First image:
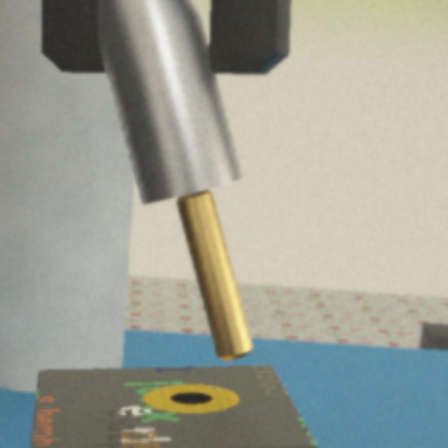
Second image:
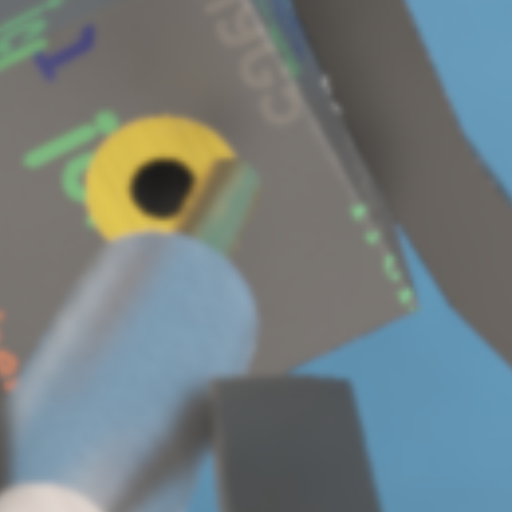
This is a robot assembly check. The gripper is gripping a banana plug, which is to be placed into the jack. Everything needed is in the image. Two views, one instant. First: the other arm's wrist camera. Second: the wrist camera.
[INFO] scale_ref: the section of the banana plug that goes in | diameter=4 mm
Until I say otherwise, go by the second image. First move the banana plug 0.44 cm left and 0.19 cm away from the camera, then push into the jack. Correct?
Not yet. Swing the banana plug's rear end 16° right, pivoting on its tip. Then make that move, and slide it straight in.
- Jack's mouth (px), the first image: (191, 398)
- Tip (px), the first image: (236, 356)
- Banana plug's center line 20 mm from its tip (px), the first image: (187, 172)
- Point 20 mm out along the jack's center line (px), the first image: (192, 211)
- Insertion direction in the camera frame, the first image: [0.00, 0.97, 0.24]
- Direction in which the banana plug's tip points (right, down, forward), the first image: [0.26, 0.96, 0.14]
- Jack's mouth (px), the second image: (163, 188)
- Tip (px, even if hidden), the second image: (231, 182)
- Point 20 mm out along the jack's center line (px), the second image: (178, 336)
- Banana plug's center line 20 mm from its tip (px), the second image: (156, 333)
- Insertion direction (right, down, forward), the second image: [-0.01, -0.35, 0.94]
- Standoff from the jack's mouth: 0.44 cm
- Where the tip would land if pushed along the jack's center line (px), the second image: (227, 153)
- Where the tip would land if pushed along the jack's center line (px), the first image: (235, 397)
